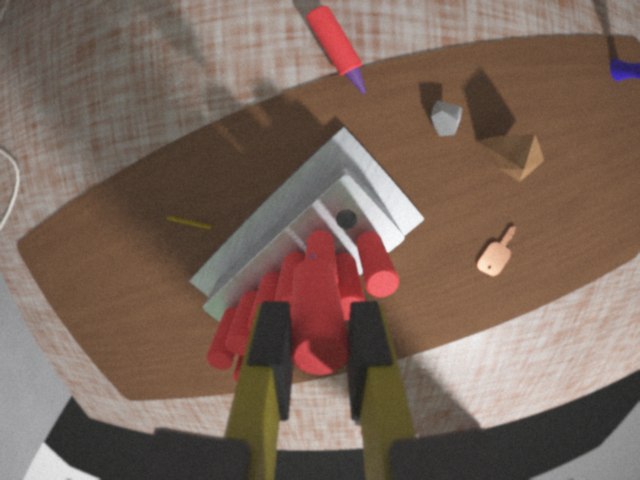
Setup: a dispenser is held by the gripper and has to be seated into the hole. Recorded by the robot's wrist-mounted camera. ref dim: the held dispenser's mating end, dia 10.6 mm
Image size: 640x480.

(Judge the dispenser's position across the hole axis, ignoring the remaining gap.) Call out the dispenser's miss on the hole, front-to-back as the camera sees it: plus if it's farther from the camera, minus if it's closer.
-2.1 mm
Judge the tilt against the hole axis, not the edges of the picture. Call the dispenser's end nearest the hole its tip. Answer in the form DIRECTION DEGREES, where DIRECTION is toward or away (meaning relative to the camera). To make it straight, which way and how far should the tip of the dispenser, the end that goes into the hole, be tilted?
toward 2
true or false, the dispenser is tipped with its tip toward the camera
false
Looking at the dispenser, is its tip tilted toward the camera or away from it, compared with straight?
away
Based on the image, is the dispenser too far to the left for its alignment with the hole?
Yes
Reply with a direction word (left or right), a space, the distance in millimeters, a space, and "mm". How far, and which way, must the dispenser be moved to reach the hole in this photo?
right 17.7 mm
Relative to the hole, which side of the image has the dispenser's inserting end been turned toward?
Left
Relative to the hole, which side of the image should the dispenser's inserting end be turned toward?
Right
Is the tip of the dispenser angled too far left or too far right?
Too far left
